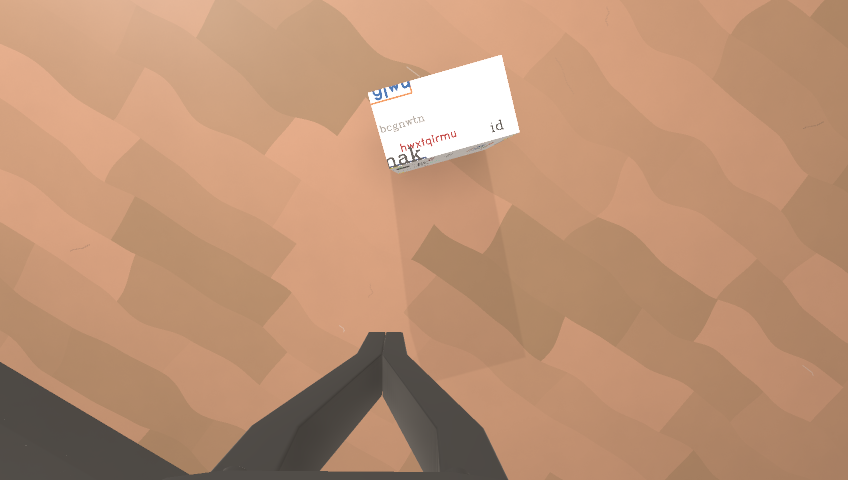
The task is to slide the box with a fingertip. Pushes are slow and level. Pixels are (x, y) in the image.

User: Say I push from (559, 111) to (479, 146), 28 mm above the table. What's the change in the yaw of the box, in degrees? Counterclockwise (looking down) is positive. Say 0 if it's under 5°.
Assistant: -30
